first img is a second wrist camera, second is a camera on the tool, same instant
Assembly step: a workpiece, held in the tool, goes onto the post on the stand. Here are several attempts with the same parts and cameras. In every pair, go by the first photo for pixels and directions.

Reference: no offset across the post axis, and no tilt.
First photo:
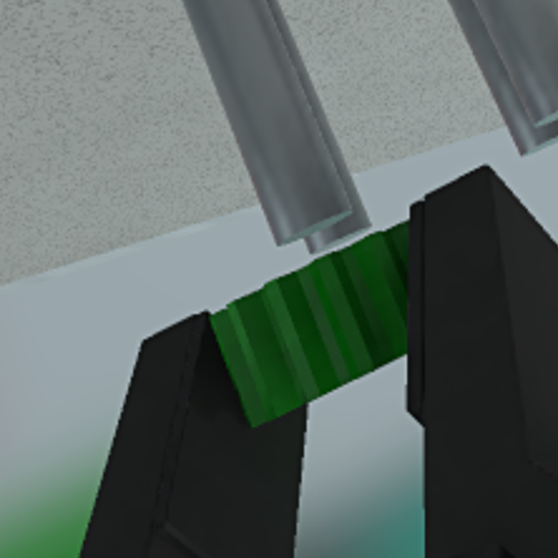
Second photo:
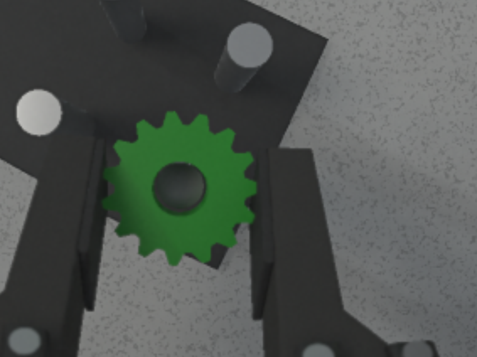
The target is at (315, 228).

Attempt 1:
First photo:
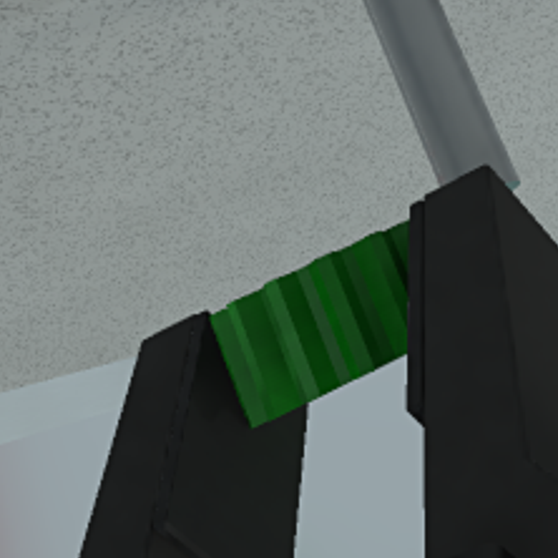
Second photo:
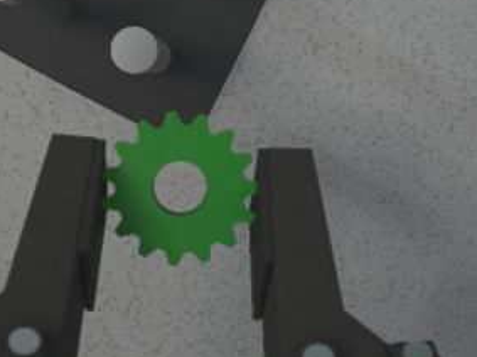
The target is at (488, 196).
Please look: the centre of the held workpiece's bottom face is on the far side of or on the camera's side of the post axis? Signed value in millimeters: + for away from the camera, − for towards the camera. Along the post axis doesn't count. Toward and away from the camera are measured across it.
-20.8

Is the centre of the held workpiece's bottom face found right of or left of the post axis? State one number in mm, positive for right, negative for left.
-21.7

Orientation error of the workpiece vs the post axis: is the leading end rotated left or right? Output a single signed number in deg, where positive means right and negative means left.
-1

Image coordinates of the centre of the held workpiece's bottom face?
(329, 263)

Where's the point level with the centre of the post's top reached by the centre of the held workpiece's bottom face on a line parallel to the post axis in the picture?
(319, 236)

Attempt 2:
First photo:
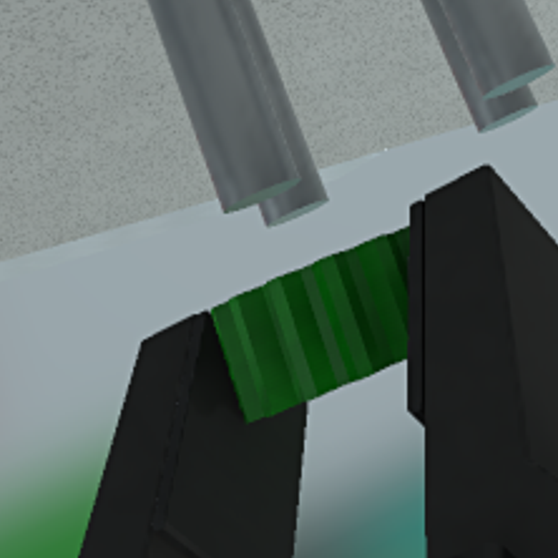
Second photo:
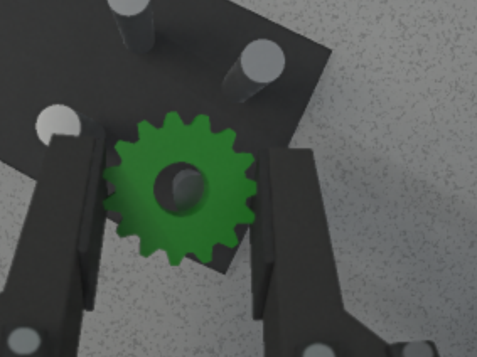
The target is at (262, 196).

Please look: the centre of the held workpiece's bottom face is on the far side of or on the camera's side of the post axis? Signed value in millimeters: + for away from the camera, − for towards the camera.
0.3

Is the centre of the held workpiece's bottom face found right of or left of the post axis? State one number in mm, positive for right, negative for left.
4.9

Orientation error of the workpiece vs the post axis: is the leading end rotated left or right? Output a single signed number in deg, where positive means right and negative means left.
2

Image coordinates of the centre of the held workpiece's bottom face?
(332, 261)

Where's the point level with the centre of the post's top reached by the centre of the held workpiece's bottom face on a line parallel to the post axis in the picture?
(300, 179)

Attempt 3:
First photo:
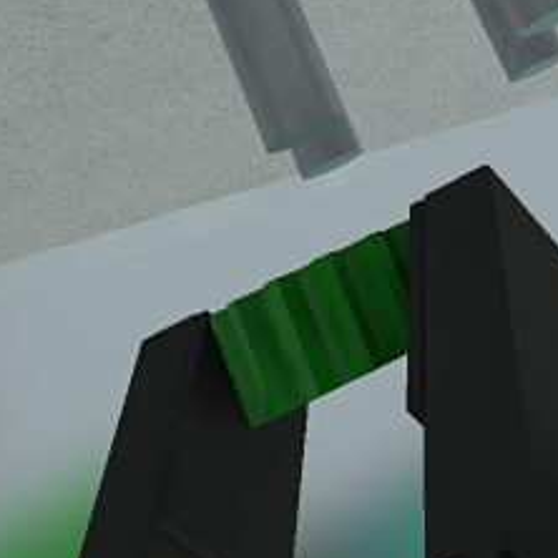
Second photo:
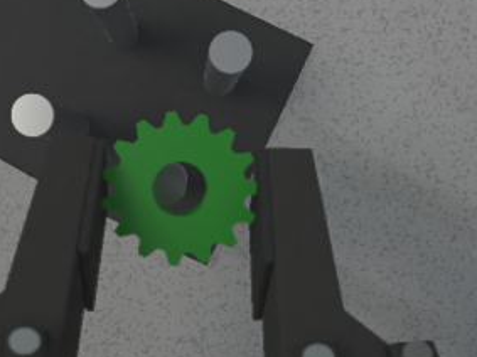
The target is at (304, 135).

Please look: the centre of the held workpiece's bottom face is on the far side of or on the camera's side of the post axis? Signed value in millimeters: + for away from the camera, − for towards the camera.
1.9

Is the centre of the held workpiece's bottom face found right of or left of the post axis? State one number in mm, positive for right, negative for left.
-3.1

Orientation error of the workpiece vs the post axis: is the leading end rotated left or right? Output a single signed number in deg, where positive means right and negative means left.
0

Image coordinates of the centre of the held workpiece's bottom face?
(329, 263)

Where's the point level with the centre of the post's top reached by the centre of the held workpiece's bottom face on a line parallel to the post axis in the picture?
(282, 148)

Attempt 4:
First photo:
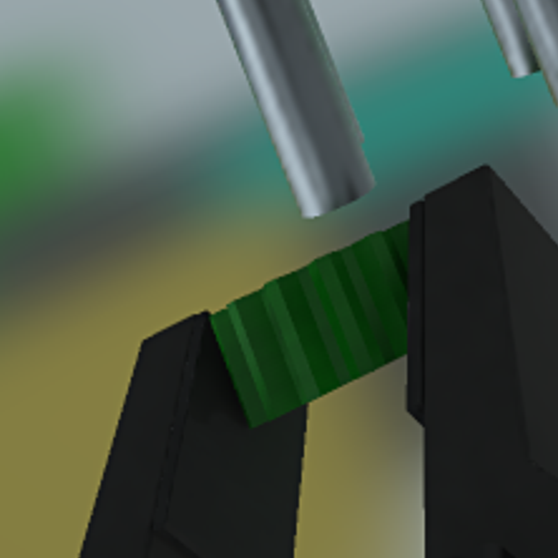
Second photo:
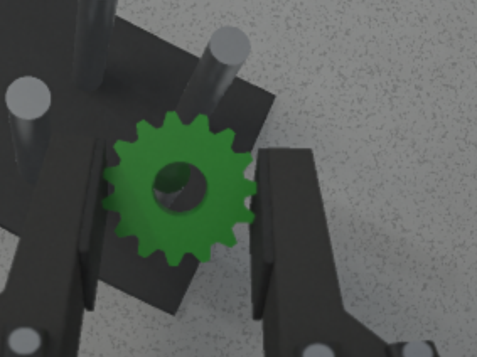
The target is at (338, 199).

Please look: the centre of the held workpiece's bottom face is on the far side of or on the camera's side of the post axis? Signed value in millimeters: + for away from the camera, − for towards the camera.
-3.1

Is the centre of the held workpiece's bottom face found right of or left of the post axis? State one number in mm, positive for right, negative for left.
-3.8

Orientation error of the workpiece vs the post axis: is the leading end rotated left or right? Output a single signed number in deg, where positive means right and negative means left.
-1

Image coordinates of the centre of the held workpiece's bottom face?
(329, 263)

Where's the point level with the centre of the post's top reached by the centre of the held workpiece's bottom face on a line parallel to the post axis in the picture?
(311, 217)

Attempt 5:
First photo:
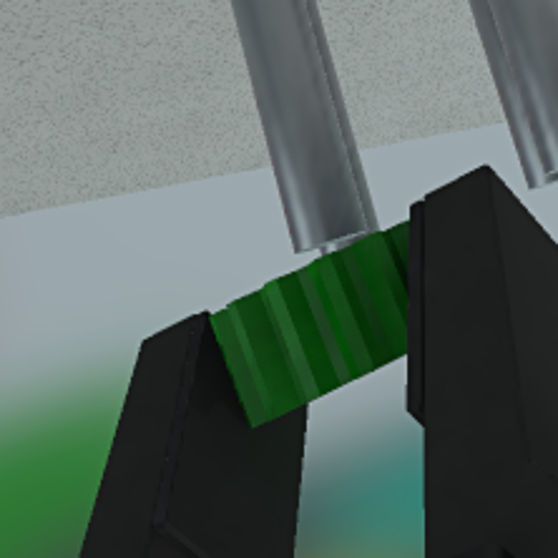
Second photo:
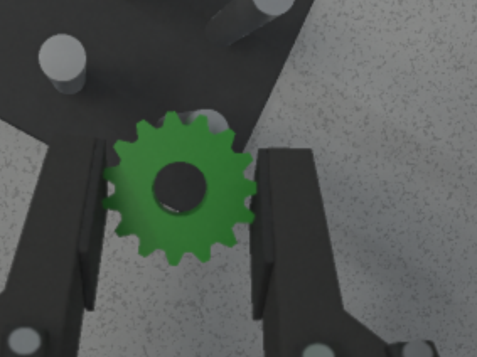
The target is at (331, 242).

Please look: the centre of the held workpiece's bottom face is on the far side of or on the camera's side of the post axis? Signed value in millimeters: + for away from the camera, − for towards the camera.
-12.7

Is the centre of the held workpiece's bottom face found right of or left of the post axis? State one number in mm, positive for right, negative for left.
-1.0

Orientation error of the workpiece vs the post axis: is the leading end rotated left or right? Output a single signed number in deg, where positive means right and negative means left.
-7

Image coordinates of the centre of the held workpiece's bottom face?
(329, 263)

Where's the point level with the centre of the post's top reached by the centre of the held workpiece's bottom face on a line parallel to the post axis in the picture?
(322, 239)
